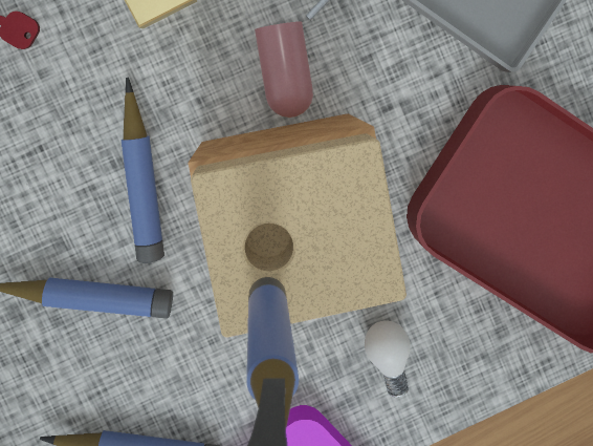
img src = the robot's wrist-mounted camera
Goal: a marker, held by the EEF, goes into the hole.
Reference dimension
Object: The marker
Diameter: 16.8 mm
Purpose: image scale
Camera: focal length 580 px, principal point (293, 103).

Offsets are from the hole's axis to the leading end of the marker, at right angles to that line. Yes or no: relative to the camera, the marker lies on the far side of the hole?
Yes
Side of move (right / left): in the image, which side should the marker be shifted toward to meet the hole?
Right
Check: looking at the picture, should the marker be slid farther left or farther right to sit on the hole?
Farther right
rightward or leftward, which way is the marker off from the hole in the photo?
leftward
